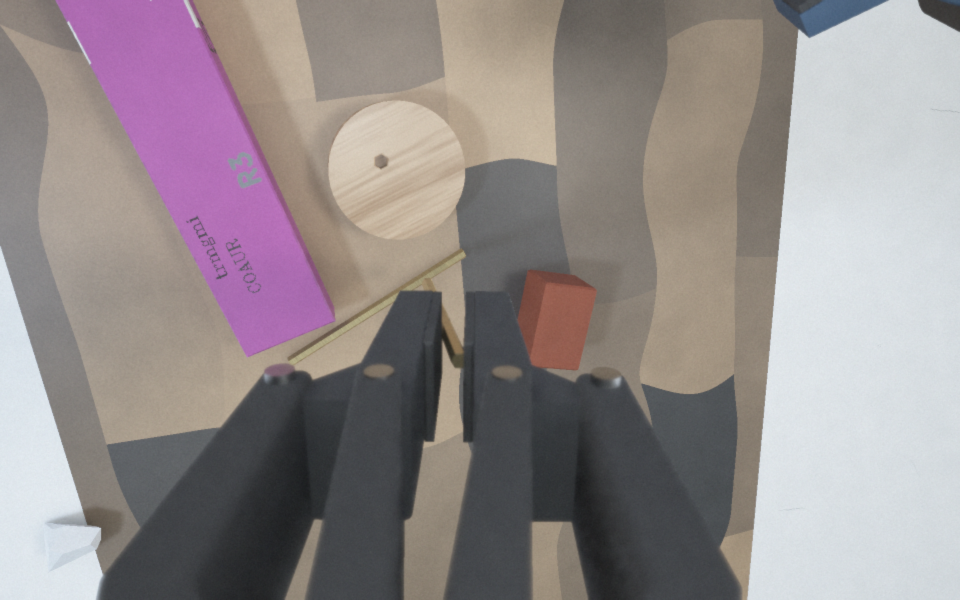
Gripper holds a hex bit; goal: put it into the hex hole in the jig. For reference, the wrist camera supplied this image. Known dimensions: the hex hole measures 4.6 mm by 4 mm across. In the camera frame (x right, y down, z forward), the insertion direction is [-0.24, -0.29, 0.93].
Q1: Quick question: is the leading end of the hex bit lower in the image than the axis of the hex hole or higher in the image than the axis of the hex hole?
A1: lower
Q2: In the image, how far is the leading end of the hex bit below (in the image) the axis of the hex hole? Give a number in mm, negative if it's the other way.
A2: 37
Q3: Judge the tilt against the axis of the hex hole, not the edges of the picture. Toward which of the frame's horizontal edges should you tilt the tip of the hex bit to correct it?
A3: Toward the top edge
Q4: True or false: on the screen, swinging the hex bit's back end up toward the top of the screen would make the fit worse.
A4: True
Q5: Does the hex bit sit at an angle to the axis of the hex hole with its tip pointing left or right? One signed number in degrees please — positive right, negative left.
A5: 4
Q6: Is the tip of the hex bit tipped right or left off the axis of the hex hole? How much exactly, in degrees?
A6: right, 4 degrees
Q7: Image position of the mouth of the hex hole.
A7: (381, 161)
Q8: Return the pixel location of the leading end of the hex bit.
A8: (427, 282)
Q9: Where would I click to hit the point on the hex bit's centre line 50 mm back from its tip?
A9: (446, 329)
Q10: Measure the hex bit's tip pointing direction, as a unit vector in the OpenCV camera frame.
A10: [-0.17, -0.24, 0.96]
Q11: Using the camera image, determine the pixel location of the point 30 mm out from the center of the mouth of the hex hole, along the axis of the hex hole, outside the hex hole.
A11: (392, 170)
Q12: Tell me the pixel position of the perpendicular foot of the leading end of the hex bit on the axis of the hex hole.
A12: (385, 164)
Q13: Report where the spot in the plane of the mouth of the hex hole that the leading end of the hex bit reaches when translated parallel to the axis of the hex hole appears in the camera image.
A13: (421, 273)
